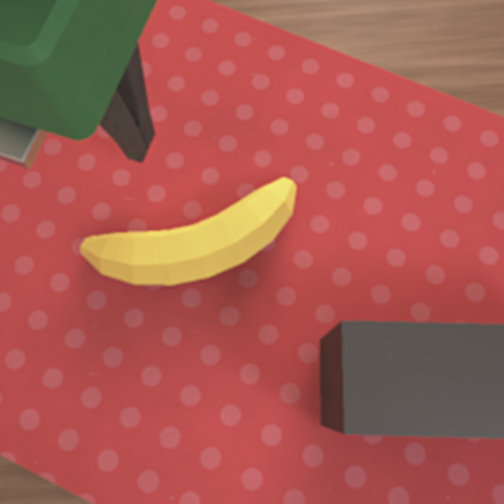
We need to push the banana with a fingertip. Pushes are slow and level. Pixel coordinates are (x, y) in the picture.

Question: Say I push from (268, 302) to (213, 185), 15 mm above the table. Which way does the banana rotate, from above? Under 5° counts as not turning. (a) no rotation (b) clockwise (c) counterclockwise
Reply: c
